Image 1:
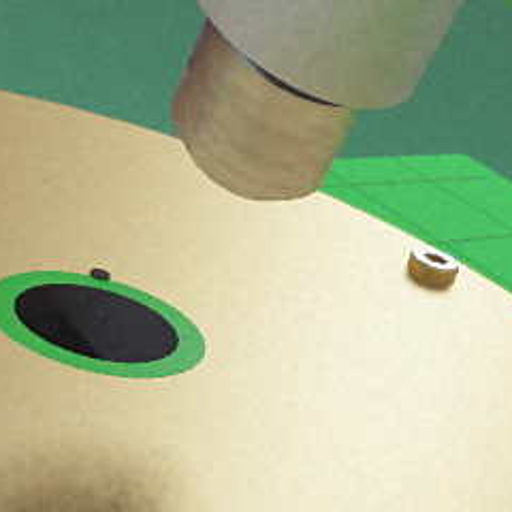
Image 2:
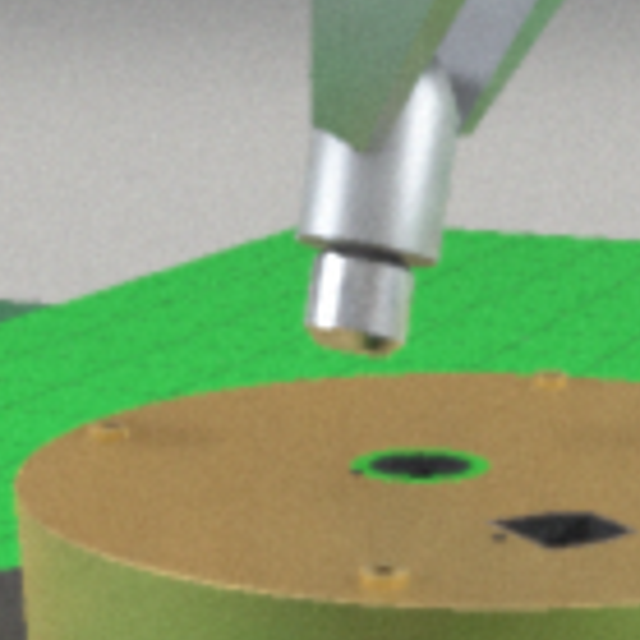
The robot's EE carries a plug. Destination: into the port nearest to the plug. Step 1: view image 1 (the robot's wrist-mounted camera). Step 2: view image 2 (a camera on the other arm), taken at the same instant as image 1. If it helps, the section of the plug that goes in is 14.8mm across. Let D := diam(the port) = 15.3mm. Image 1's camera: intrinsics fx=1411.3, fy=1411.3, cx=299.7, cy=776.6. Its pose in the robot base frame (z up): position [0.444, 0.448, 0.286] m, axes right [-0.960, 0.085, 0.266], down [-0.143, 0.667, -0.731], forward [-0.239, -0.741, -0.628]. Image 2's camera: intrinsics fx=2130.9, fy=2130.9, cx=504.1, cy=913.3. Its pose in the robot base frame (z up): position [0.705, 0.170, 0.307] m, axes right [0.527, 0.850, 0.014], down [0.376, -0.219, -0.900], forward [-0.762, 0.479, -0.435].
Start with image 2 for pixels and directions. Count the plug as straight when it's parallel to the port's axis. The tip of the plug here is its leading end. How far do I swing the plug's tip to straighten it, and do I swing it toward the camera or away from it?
16°, away from the camera
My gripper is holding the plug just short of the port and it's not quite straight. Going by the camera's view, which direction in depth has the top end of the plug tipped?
Away from the camera
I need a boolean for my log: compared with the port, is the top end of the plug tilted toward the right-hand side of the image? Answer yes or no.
yes
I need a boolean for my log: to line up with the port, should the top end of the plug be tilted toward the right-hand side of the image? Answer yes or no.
no
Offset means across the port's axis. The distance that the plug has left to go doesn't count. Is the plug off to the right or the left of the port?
It's off to the left.
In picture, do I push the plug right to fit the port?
Yes
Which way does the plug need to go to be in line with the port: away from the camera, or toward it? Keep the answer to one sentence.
It needs to go toward the camera.
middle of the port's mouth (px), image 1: [97, 322]
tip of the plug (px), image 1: [238, 160]
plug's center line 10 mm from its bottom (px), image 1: [285, 62]
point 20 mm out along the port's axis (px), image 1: [139, 97]
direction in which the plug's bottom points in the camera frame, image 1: [-0.43, 0.49, 0.76]
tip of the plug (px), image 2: [352, 350]
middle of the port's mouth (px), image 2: [420, 465]
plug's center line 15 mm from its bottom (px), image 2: [367, 244]
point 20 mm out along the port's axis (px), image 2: [420, 325]
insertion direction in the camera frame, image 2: [-0.01, 0.90, 0.43]
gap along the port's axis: 15.3 mm
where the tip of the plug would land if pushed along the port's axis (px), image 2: [353, 455]
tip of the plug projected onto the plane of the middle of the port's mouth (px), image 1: [200, 320]
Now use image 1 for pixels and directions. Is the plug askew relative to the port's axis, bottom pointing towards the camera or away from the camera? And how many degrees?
15 degrees away
